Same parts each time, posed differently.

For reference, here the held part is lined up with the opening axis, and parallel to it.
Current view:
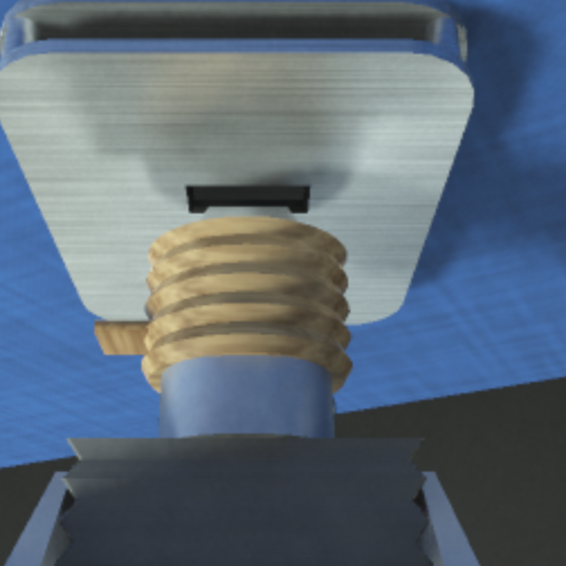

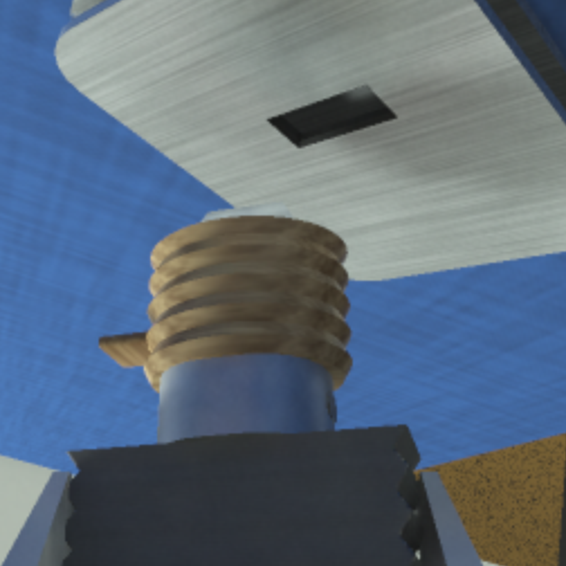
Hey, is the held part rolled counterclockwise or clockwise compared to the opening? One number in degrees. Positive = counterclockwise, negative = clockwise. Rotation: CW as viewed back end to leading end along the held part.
-25
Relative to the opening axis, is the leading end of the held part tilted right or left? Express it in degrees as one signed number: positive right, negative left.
-12
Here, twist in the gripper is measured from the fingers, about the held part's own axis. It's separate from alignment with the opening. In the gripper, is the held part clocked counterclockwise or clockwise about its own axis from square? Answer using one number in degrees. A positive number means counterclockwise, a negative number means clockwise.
15
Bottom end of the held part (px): (248, 213)
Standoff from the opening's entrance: 17 mm

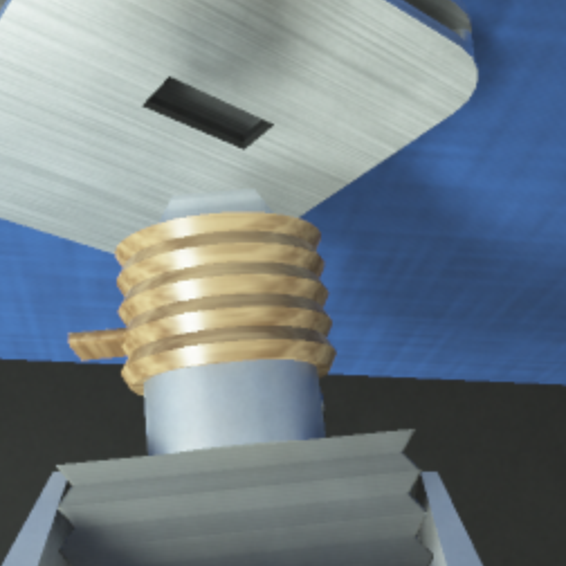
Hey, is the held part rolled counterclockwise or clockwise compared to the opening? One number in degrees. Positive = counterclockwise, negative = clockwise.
36
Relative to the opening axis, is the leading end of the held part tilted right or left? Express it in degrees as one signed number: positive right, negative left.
-6
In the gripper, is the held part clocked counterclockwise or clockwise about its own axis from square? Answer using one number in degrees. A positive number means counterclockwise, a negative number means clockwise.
0
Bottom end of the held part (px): (214, 198)
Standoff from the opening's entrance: 17 mm

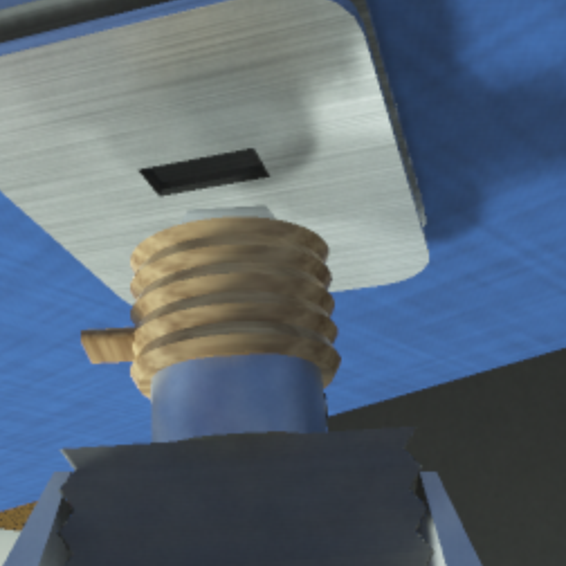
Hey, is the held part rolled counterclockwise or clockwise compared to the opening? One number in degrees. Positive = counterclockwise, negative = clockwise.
-18
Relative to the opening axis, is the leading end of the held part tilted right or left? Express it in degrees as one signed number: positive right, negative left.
-3
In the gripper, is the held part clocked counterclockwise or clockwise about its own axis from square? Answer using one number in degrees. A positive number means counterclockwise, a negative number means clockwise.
0
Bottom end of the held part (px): (227, 215)
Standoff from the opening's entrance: 8 mm

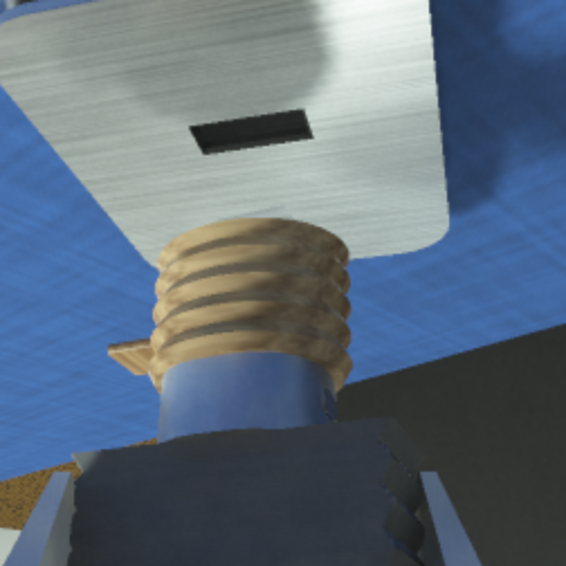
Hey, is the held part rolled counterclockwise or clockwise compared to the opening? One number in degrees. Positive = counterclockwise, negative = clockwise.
9
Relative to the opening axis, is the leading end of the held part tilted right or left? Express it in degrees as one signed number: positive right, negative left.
2
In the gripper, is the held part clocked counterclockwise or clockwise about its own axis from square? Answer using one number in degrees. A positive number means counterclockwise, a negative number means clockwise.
23
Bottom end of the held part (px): (253, 220)
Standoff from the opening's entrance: 19 mm

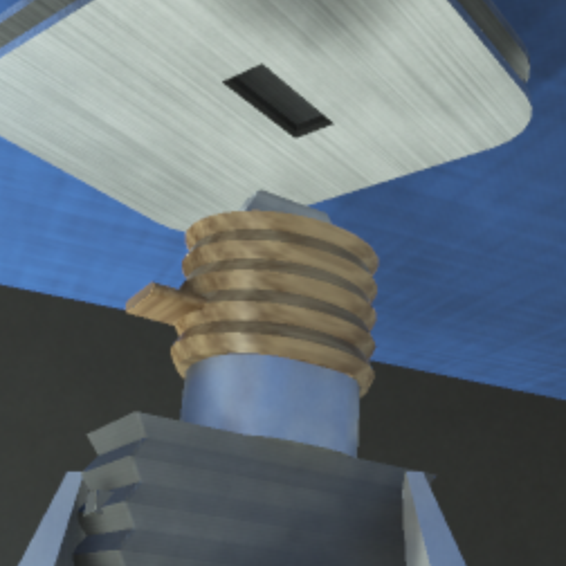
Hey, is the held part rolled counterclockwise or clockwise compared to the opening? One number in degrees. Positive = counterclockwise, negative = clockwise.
20
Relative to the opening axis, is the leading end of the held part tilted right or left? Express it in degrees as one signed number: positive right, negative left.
0
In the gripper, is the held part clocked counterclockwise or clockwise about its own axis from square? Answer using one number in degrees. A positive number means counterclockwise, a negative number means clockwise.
-30
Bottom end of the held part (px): (286, 206)
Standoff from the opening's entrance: 23 mm

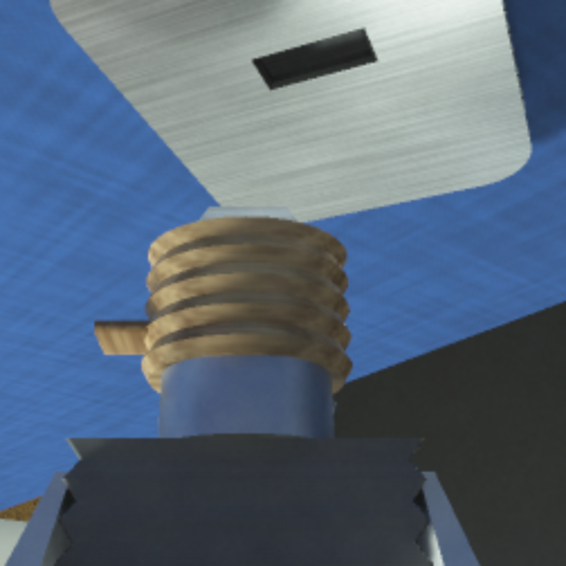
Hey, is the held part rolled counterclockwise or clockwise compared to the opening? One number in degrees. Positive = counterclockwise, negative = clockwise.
-22
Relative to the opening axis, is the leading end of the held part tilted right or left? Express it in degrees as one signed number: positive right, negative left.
0
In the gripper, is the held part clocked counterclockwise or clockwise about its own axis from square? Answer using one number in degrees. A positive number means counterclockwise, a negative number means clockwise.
0
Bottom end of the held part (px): (248, 213)
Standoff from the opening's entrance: 31 mm
